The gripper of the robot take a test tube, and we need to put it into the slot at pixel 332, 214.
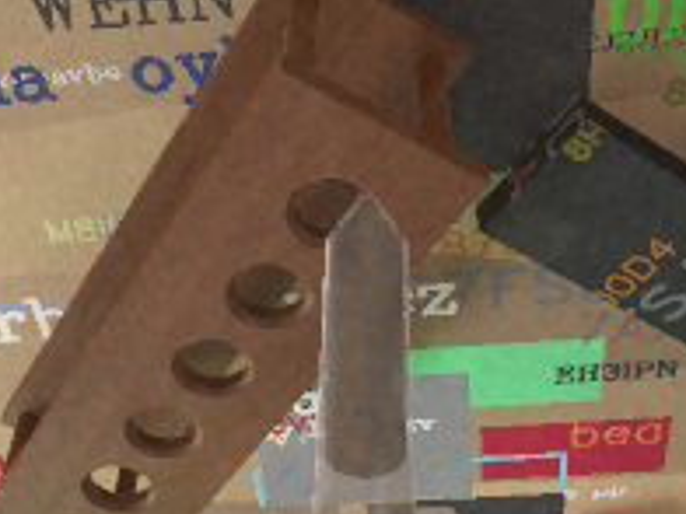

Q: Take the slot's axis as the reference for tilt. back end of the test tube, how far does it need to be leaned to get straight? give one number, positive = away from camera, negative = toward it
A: -2°
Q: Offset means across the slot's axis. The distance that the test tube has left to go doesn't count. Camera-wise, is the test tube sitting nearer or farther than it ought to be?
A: nearer
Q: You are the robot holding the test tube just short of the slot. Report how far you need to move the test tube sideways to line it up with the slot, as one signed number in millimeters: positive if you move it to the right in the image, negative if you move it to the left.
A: -5 mm
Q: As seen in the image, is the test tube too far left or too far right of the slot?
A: Too far right
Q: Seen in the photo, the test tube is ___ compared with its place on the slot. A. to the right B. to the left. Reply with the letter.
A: A
